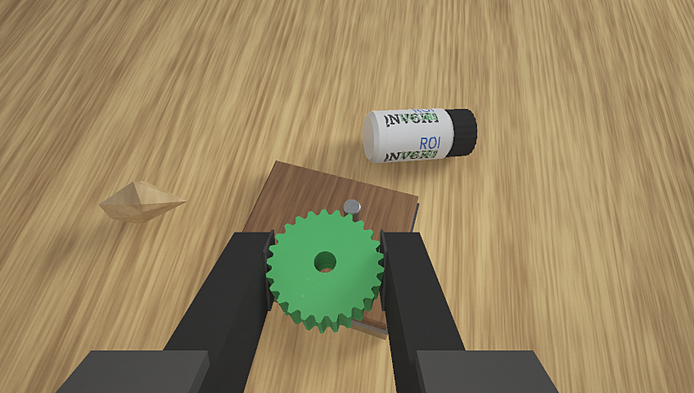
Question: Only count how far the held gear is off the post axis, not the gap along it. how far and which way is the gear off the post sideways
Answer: 10 mm left
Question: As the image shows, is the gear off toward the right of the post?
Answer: No
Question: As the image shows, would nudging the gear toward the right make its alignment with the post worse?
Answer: No
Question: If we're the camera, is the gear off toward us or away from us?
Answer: toward us
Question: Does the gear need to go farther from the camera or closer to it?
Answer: Farther from the camera, by 26 mm.
